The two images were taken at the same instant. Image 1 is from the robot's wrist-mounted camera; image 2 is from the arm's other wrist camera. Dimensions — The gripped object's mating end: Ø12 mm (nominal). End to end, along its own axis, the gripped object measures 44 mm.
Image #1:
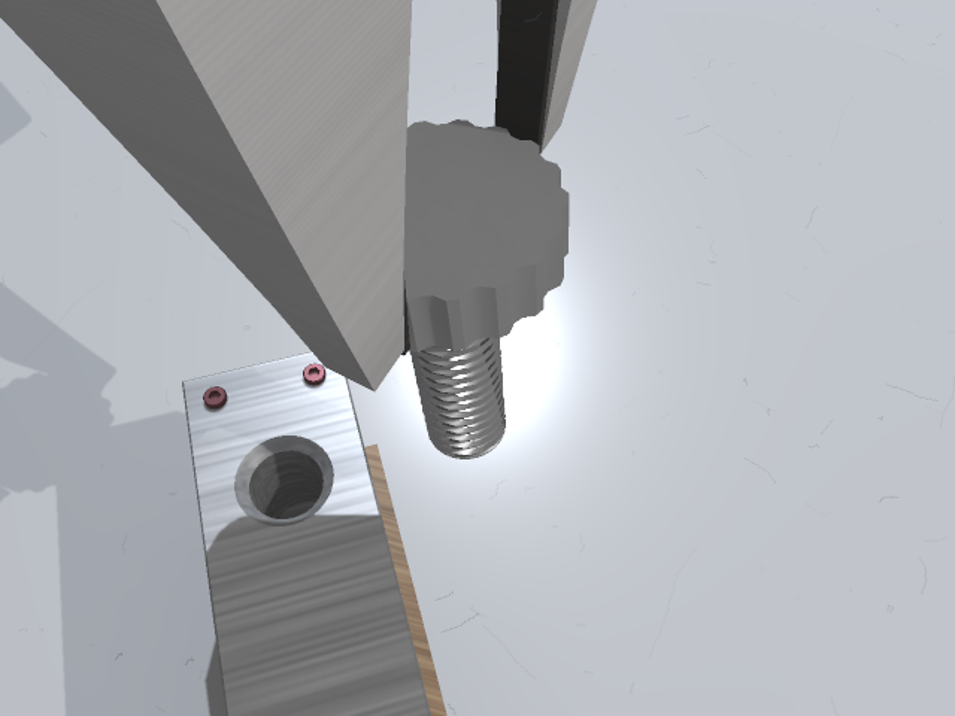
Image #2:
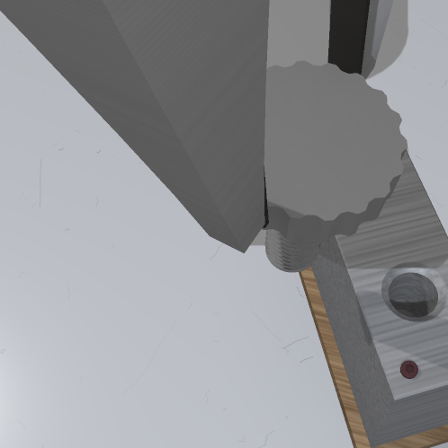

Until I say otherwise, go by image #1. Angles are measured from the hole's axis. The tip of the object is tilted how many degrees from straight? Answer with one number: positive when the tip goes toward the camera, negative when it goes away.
+8°
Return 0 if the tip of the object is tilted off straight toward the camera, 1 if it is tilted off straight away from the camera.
0
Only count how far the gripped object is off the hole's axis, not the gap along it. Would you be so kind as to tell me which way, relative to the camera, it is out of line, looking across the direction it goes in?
Toward the camera
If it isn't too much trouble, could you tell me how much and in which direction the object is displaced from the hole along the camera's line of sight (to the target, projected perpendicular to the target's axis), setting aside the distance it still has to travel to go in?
7.4 mm toward the camera
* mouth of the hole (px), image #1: (284, 479)
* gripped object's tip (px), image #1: (466, 427)
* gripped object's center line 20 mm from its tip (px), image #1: (454, 342)
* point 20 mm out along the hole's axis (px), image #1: (261, 425)
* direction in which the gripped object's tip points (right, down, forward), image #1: [0.07, 0.61, 0.79]
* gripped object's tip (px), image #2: (291, 248)
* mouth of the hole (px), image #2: (414, 291)
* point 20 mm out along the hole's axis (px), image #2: (429, 251)
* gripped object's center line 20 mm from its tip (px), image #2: (299, 206)
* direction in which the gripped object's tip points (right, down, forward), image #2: [-0.12, 0.42, 0.90]
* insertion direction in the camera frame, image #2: [-0.02, 0.52, 0.85]
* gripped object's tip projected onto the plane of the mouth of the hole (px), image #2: (292, 289)
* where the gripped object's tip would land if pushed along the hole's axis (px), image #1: (465, 482)
